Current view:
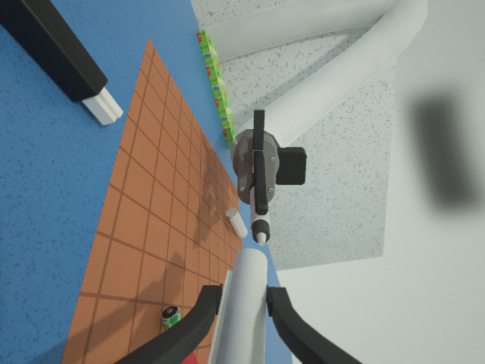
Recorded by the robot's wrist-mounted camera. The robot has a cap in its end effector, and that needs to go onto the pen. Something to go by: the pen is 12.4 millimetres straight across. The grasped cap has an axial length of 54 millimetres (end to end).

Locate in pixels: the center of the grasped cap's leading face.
(250, 260)
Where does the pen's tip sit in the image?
(261, 243)
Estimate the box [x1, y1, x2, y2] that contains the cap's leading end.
[235, 247, 267, 271]
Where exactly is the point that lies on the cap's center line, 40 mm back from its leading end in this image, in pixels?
(242, 341)
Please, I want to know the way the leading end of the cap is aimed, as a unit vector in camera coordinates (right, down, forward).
[0.12, -0.45, 0.89]
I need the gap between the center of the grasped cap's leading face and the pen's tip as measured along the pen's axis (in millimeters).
21 mm
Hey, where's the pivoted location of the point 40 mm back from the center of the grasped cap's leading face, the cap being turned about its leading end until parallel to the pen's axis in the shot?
(252, 340)
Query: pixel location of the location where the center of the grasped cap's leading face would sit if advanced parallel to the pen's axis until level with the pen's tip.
(250, 235)
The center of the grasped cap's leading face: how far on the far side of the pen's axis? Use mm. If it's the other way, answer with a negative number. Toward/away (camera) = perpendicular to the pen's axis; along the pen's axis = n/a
-6
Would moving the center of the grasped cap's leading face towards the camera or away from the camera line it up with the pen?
away
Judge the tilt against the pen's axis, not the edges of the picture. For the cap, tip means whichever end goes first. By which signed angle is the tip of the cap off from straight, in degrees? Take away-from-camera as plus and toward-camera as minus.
-2°
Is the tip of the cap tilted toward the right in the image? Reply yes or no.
yes
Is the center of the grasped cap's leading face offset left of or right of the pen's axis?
left
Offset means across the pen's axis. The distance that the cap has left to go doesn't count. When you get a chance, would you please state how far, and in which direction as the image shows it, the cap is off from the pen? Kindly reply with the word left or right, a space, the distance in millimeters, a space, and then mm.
left 7 mm
